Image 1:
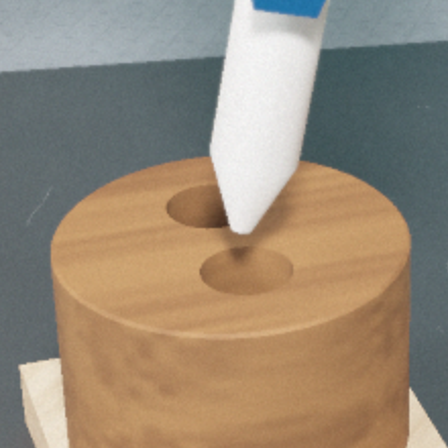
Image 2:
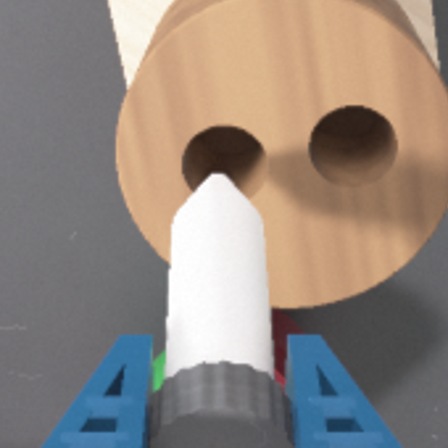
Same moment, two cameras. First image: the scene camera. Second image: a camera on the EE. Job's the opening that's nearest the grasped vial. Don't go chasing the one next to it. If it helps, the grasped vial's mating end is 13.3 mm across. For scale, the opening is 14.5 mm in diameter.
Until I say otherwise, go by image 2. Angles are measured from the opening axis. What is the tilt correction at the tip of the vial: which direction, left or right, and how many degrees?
Right, 4°
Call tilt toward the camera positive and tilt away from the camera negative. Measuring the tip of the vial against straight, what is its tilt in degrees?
+11°
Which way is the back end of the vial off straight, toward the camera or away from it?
Away from the camera, by 11°.
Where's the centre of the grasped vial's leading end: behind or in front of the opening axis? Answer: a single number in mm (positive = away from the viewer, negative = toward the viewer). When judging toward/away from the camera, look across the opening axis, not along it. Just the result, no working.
-0.5
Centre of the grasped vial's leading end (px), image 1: (241, 228)
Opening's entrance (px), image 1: (246, 270)
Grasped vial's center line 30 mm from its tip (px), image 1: (274, 44)
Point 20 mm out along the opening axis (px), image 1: (242, 155)
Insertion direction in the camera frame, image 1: [0.01, 0.84, 0.54]
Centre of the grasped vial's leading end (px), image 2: (217, 182)
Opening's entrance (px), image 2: (224, 165)
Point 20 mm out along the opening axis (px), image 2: (218, 219)
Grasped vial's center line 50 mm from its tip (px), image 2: (220, 443)
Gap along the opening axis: 8.0 mm
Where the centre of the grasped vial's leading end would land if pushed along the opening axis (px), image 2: (220, 162)
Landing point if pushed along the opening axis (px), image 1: (243, 273)
